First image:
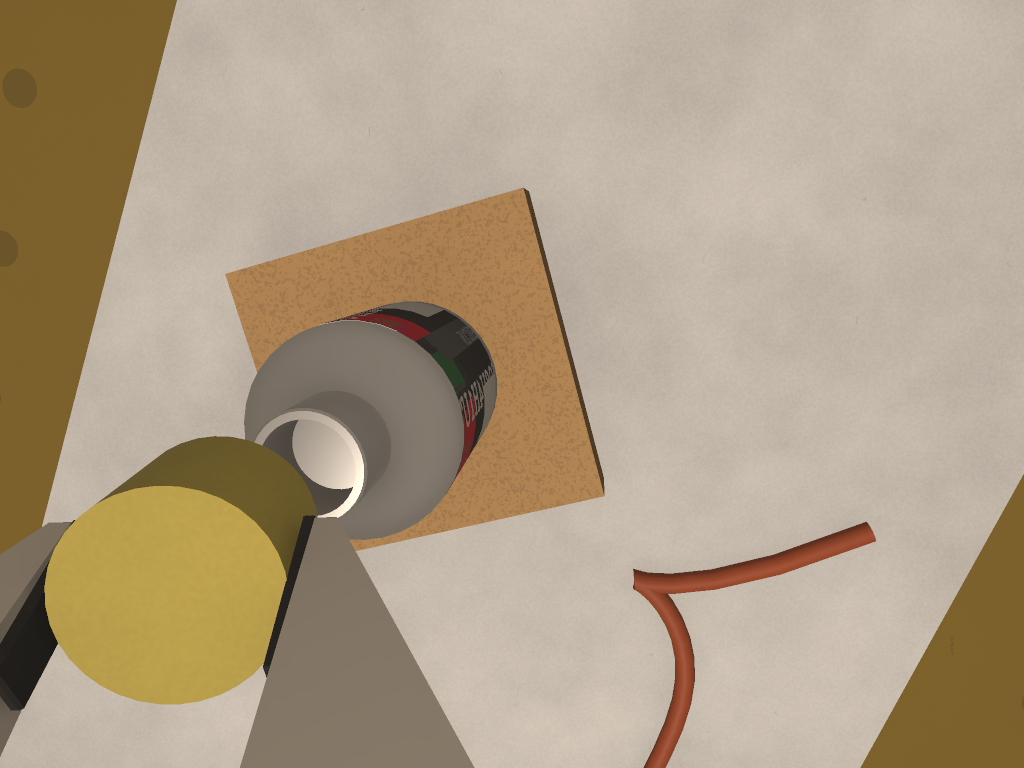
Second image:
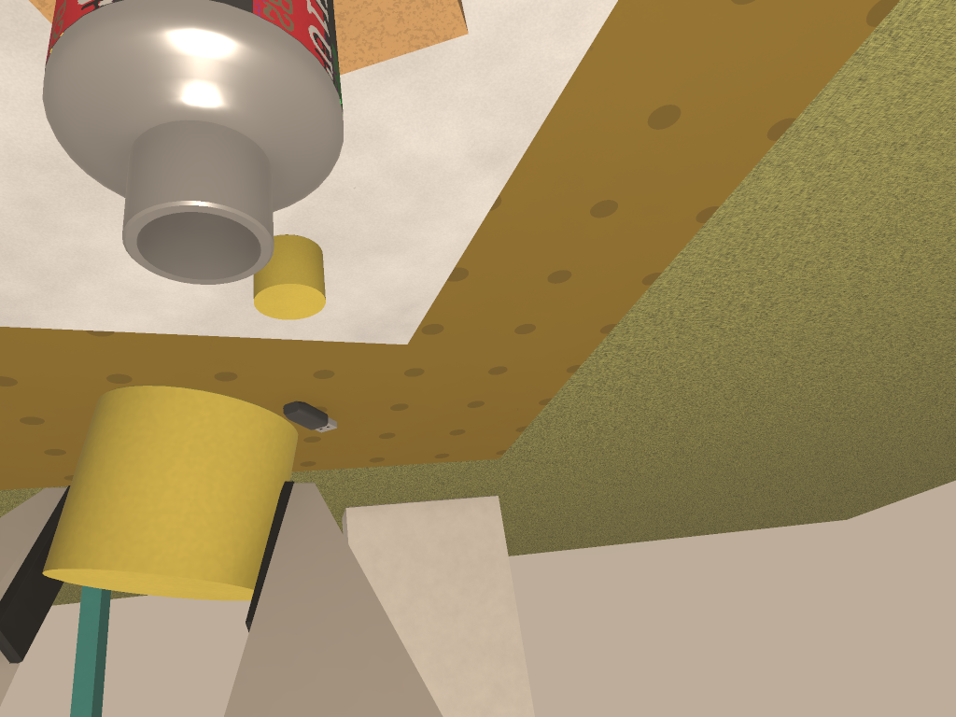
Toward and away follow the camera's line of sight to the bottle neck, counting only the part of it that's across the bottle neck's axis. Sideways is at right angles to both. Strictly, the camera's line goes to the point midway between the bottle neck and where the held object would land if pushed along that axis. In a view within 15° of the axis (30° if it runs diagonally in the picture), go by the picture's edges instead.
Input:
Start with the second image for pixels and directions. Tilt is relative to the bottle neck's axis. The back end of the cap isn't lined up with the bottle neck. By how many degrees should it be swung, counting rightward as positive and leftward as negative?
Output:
+11°
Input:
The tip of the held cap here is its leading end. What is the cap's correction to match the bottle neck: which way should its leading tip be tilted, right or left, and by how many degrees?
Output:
Left, 11 degrees
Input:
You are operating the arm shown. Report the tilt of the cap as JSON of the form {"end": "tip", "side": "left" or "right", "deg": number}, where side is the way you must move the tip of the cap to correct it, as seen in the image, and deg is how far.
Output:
{"end": "tip", "side": "left", "deg": 11}
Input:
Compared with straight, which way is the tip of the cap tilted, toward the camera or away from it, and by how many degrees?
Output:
Toward the camera, 4°
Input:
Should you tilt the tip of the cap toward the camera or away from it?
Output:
away
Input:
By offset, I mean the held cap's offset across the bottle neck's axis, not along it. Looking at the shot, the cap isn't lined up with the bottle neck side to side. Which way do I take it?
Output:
Left
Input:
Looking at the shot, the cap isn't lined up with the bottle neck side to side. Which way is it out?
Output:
Right
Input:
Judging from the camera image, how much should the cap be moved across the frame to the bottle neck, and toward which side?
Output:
0.8 mm toward the left
